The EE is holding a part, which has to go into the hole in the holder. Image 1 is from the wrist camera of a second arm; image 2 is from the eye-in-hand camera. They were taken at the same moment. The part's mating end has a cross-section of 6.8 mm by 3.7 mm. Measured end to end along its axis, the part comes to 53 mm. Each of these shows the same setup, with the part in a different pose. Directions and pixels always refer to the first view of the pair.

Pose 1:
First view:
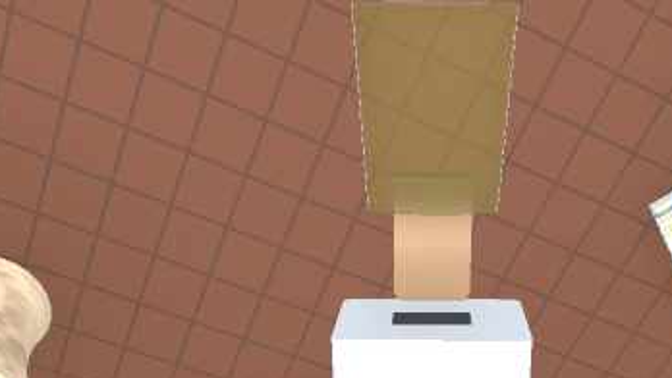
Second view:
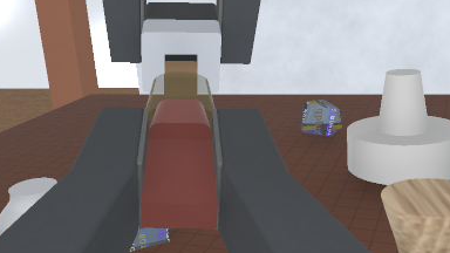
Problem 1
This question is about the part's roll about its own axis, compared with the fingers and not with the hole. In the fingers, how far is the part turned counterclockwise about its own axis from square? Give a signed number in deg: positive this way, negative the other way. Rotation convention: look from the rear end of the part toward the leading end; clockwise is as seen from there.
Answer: 0.0

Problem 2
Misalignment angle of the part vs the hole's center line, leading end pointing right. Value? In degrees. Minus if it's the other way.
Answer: -0.3

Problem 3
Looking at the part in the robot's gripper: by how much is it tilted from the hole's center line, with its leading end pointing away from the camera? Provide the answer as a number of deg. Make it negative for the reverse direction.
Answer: 0.0

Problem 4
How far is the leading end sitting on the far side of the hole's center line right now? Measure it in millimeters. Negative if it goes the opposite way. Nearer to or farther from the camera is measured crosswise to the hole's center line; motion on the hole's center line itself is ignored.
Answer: 0.2
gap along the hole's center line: 2.0 mm

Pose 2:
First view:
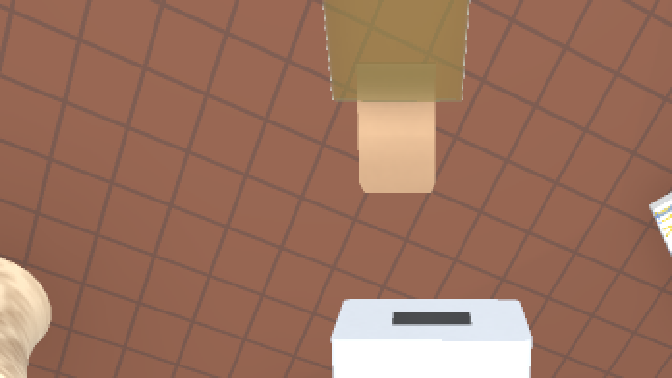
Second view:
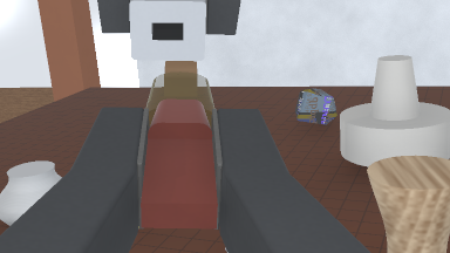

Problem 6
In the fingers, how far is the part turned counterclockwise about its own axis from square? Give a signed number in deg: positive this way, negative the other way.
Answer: 0.0

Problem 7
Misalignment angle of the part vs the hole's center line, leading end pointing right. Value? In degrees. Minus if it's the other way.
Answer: 0.0

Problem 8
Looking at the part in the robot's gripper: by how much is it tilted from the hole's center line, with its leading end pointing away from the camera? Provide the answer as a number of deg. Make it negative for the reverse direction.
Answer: 0.0

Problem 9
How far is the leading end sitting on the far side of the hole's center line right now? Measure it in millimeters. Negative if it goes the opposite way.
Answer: 4.5
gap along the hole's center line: 10.8 mm

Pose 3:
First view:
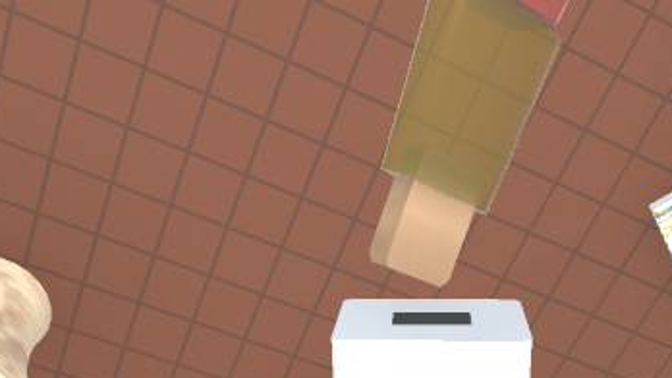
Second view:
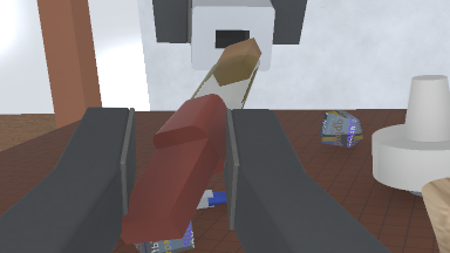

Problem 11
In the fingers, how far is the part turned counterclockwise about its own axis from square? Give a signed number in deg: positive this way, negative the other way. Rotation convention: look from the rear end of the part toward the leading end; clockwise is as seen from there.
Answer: 30.9

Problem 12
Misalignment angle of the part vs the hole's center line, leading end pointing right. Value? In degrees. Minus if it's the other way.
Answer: -20.2

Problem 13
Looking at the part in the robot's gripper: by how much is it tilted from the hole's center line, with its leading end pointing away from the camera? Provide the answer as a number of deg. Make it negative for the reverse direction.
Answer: -13.8

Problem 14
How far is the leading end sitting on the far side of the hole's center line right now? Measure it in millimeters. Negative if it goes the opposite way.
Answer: 0.6
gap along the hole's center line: 3.9 mm
